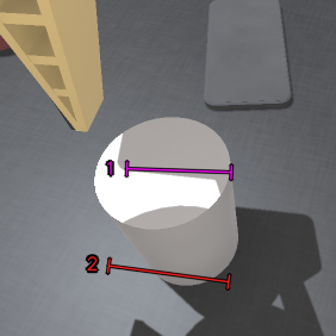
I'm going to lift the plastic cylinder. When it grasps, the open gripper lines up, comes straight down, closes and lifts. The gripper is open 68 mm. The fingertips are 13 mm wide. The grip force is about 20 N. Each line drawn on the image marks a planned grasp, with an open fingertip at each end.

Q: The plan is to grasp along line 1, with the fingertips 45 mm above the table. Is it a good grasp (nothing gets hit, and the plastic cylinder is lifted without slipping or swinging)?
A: No
